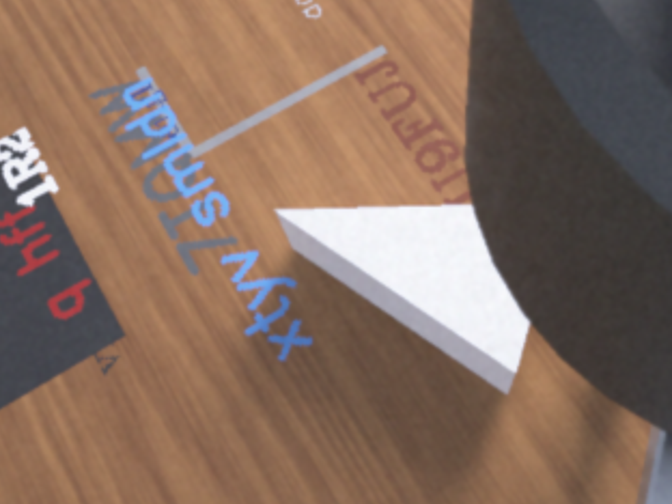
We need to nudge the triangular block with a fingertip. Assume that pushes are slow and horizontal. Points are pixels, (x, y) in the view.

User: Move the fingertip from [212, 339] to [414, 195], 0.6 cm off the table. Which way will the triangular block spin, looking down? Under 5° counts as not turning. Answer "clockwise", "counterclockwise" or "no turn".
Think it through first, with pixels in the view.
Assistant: In the view, it goes mostly right.
The center of mass is at [448, 276]. Projected to the push's height, it's at [448, 284].
The push's line passes above the center of mass.
Pushing right, above the center of mass, turns it clockwise.
Answer: clockwise
